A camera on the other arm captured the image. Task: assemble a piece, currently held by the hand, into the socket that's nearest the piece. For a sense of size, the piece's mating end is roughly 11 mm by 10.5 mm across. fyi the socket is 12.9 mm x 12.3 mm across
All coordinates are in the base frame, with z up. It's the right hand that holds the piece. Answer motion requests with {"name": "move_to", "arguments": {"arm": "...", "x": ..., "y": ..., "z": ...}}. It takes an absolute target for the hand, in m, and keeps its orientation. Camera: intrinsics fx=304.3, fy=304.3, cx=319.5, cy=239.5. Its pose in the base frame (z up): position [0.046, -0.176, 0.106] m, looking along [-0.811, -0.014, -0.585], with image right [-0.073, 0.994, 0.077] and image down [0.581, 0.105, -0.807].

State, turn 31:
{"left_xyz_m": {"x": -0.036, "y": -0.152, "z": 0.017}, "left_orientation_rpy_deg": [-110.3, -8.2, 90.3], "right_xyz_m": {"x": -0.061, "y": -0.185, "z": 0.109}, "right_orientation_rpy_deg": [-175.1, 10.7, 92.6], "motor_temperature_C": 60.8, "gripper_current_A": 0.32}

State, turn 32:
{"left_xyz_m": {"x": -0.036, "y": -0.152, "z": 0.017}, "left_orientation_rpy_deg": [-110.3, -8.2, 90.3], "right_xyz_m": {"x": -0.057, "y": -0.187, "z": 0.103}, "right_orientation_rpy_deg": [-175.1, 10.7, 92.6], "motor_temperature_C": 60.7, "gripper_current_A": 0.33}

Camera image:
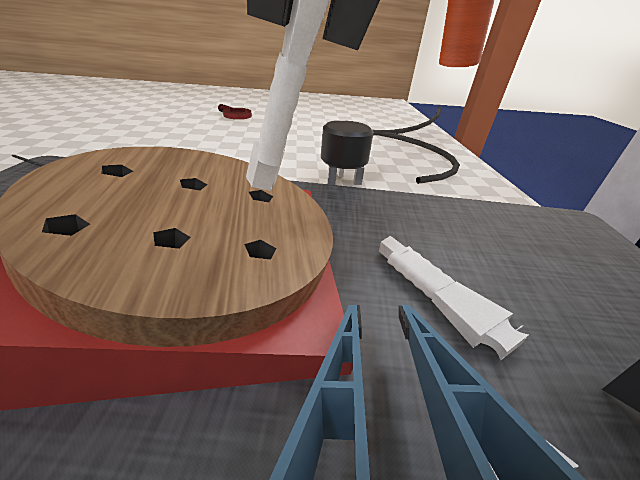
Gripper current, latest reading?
0.33 A
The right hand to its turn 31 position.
{"name": "move_to", "arguments": {"arm": "right", "x": -0.061, "y": -0.185, "z": 0.109}}
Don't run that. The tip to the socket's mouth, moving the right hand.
{"name": "move_to", "arguments": {"arm": "right", "x": -0.049, "y": -0.186, "z": 0.078}}
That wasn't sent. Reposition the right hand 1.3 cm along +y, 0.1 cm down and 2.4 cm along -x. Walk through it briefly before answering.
Now at {"x": -0.057, "y": -0.187, "z": 0.103}
Move by {"x": -0.024, "y": 0.013, "z": -0.001}
x: -0.057 - 0.024 = -0.081
y: -0.187 + 0.013 = -0.174
z: 0.103 - 0.001 = 0.102
Final answer: {"name": "move_to", "arguments": {"arm": "right", "x": -0.081, "y": -0.174, "z": 0.102}}
